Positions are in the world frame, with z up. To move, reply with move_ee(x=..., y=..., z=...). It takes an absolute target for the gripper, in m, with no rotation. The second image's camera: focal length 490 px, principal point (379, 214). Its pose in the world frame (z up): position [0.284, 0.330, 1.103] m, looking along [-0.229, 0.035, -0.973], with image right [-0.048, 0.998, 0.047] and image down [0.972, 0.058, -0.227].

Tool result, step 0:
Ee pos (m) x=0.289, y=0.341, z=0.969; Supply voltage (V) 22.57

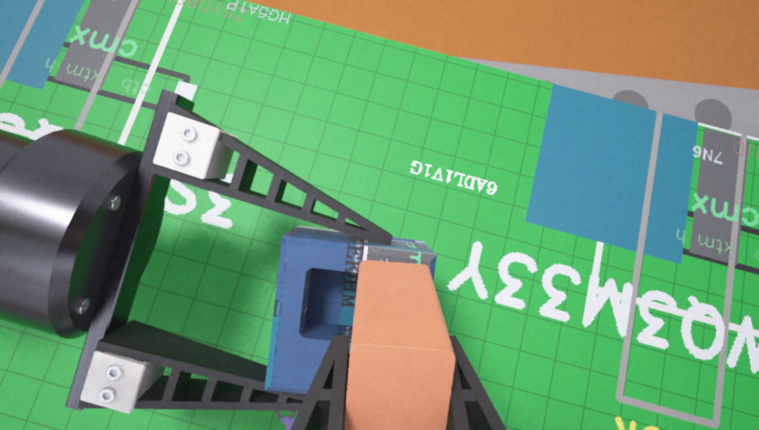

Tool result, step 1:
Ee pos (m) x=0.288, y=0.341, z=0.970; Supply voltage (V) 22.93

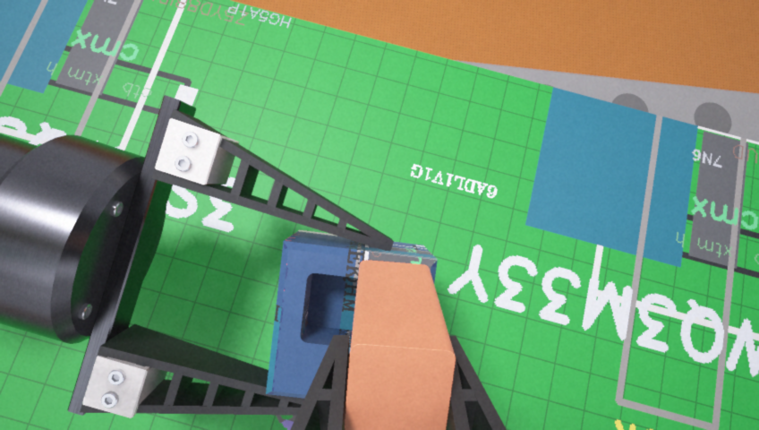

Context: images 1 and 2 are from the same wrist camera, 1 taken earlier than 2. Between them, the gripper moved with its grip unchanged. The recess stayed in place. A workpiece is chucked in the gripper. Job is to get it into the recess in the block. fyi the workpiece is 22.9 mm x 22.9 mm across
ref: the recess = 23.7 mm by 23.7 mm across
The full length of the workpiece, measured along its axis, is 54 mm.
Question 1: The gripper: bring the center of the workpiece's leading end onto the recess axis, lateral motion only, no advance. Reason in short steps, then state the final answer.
Now at x=0.288, y=0.341, z=0.970
Move by x=0.007, y=-0.017, z=-0.002
x: 0.288 + 0.007 = 0.295
y: 0.341 - 0.017 = 0.324
z: 0.970 - 0.002 = 0.968
Answer: move_ee(x=0.295, y=0.324, z=0.968)
